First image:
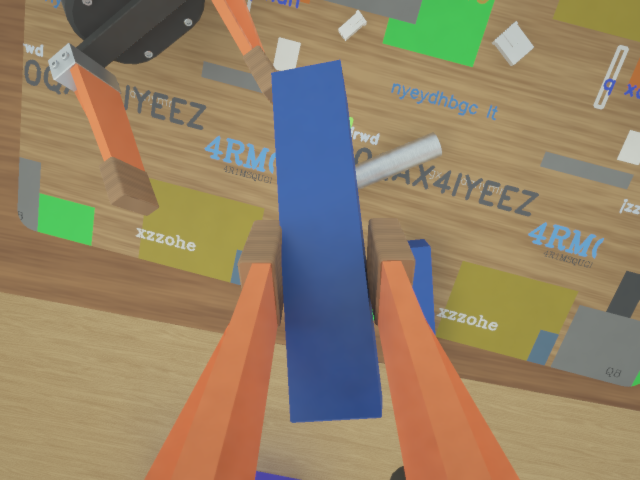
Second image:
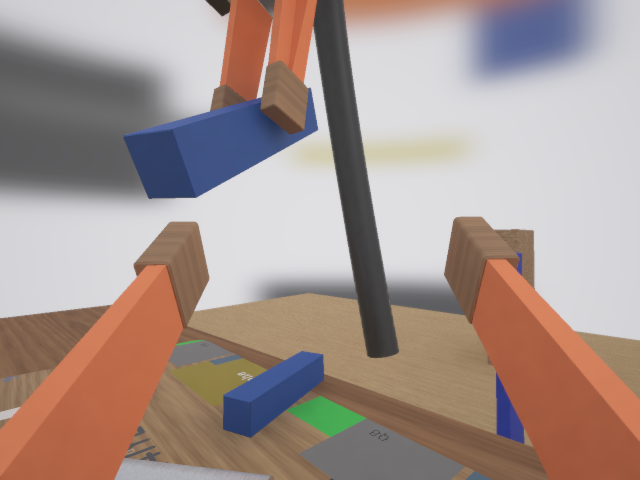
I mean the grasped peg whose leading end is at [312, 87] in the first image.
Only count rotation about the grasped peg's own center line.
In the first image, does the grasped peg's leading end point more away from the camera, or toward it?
away
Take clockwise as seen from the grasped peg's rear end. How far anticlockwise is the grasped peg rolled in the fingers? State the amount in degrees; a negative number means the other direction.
+9
